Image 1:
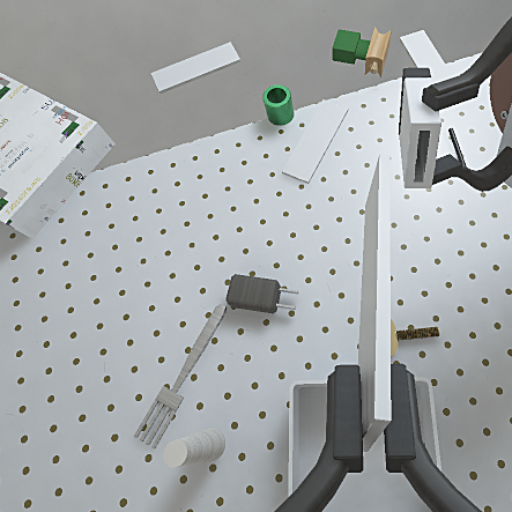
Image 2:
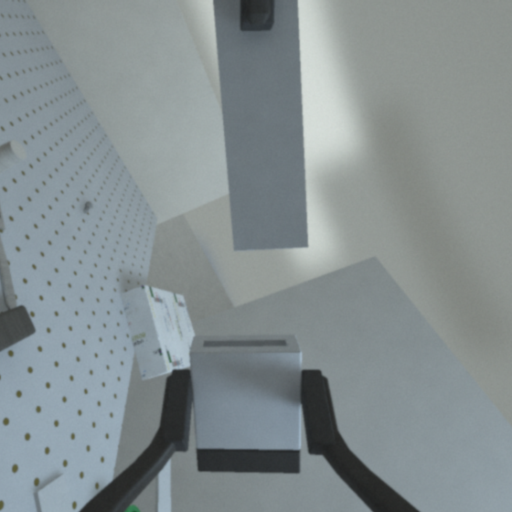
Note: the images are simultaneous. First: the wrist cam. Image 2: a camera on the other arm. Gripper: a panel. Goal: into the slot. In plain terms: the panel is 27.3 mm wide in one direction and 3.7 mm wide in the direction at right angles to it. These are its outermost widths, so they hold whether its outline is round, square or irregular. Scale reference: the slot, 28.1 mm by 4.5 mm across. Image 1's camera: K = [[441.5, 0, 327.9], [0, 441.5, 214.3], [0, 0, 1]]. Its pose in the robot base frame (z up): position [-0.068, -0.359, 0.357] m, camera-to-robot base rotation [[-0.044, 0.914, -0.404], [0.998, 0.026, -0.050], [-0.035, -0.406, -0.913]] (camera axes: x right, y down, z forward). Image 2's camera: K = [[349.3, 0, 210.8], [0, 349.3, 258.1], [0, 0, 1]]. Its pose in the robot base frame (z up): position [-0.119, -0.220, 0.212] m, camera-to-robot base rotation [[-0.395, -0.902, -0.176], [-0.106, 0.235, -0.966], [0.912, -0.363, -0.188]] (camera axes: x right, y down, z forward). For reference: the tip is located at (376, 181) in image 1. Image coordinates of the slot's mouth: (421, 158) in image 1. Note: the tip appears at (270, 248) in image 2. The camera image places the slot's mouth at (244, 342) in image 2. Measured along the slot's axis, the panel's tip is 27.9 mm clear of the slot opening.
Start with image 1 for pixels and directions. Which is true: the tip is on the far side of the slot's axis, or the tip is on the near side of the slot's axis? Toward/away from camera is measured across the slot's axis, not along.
near side
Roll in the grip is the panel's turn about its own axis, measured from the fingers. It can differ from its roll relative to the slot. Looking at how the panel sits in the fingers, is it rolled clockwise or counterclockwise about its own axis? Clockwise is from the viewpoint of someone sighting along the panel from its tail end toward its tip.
clockwise
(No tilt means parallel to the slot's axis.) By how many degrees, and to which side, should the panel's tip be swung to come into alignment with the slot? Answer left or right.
2.5 degrees, left
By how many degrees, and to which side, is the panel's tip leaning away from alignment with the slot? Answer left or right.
2.5 degrees, right
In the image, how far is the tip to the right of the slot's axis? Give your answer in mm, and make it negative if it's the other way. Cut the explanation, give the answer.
-19
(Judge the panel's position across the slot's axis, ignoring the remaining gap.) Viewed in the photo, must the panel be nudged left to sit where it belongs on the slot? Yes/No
No
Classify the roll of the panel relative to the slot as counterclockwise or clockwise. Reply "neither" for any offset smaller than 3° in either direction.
clockwise
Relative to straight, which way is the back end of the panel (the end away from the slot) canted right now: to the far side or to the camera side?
Far side
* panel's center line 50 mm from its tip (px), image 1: (374, 296)
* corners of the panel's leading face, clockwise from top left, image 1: (379, 153), (389, 155), (374, 206), (365, 205)
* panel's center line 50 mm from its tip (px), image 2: (261, 107)
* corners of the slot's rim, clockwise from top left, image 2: (203, 340), (285, 339), (287, 345), (202, 346)
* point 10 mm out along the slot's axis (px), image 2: (243, 315)
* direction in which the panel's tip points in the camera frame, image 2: [0.09, 0.98, 0.19]
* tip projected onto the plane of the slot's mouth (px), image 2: (271, 318)
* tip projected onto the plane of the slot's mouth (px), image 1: (375, 137)
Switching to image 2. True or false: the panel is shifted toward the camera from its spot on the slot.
False
